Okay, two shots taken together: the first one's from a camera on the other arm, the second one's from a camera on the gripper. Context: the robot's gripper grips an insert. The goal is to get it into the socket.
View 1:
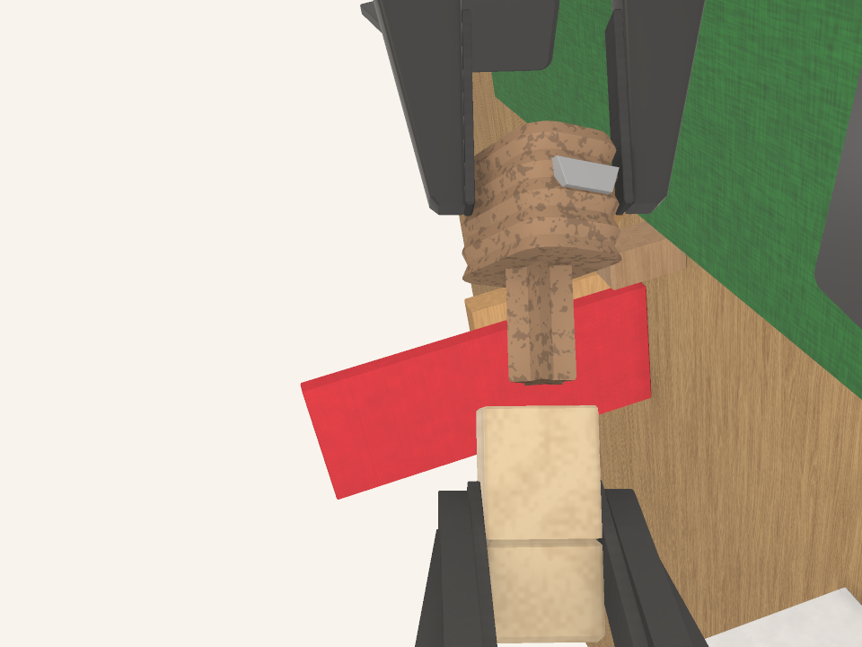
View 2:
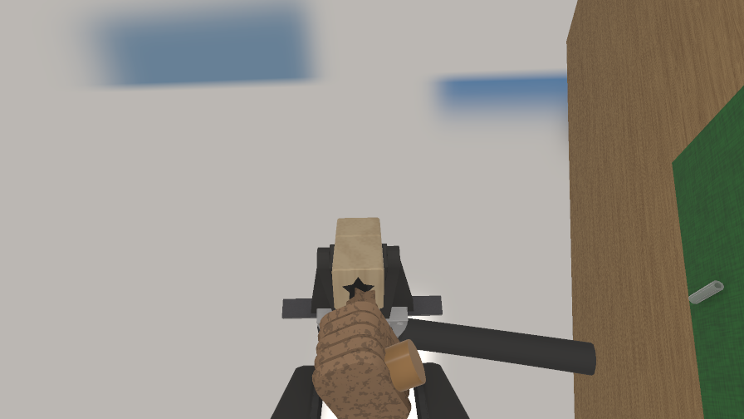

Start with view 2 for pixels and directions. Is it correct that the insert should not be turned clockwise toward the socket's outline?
No
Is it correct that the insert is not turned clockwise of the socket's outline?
Yes
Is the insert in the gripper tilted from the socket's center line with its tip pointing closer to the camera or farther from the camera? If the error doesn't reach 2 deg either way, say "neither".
farther
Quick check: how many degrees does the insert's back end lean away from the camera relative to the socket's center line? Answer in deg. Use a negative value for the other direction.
-3
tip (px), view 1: (542, 382)
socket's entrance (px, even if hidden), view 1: (533, 407)
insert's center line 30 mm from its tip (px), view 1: (536, 204)
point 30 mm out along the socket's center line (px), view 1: (529, 225)
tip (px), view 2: (363, 298)
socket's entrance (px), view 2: (358, 290)
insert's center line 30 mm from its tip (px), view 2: (363, 371)
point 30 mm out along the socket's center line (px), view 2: (357, 362)
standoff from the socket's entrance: 4.0 mm
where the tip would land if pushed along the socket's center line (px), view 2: (362, 290)
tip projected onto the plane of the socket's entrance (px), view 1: (543, 407)
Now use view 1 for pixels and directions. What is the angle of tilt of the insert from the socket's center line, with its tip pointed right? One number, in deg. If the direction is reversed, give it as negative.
1
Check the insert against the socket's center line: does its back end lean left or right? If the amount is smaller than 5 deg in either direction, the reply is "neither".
neither
